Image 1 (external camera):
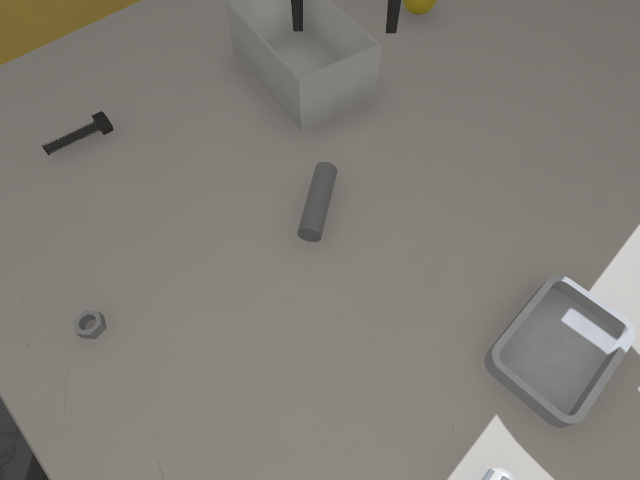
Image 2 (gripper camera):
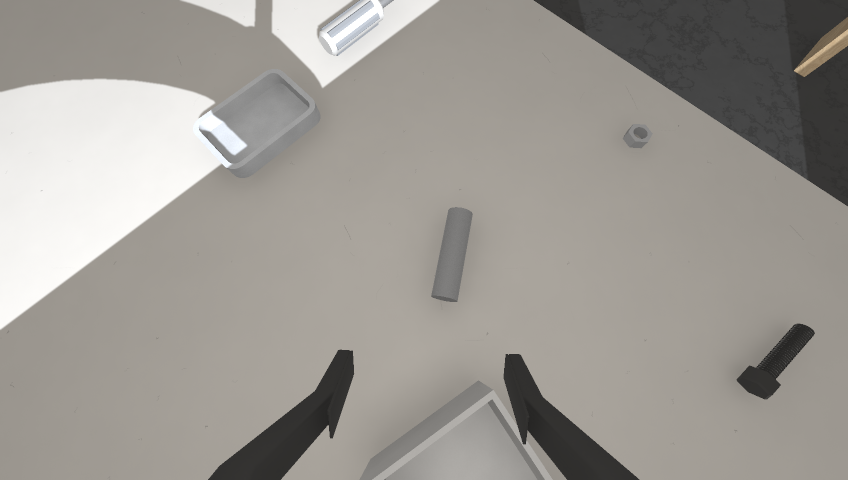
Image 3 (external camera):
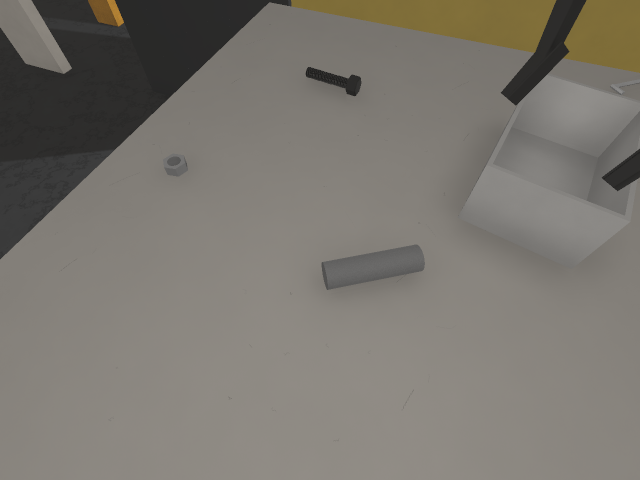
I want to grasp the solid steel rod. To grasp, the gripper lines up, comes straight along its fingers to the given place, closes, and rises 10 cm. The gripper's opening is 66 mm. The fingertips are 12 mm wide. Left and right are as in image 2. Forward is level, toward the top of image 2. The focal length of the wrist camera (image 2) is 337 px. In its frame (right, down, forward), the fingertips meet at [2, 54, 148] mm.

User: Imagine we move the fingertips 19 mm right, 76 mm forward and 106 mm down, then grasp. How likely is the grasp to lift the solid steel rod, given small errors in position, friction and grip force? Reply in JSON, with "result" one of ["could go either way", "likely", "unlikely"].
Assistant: {"result": "could go either way"}

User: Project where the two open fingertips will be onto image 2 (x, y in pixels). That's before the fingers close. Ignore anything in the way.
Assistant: [411, 256] and [493, 258]

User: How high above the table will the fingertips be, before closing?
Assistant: 18 mm

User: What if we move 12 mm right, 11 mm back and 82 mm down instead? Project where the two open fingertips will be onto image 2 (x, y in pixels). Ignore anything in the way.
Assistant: [397, 375] and [497, 377]
